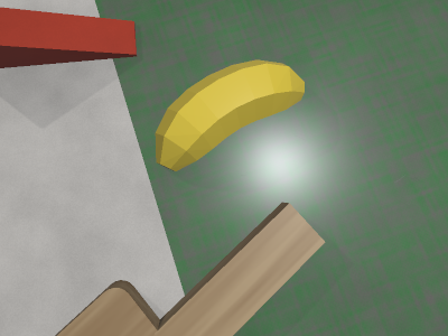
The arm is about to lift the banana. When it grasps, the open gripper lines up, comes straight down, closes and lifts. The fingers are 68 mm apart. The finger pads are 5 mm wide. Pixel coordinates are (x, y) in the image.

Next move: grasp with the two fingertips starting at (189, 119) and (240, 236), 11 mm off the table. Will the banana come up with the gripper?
No
